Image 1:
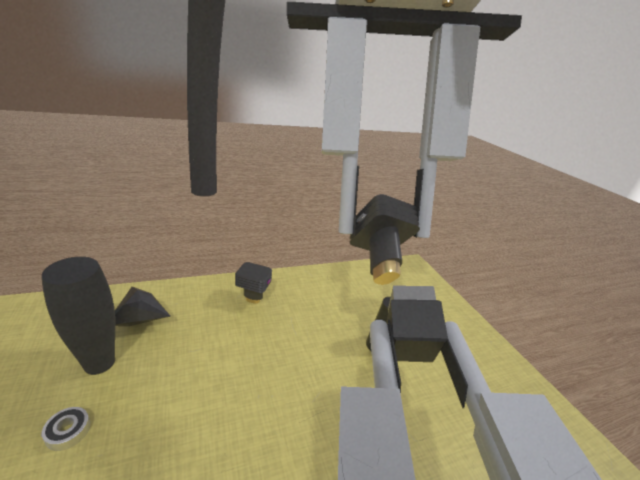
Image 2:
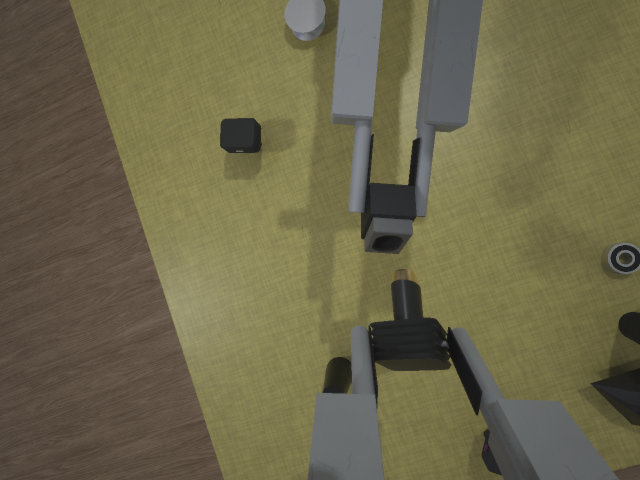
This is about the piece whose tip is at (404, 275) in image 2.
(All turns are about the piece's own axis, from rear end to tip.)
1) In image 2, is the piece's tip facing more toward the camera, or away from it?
Away
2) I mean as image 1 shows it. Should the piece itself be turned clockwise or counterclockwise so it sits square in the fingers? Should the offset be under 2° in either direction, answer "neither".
Counterclockwise
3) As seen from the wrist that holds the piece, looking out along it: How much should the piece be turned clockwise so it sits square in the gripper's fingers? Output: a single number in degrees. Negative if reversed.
+24
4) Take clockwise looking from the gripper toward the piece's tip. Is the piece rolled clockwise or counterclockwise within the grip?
Counterclockwise
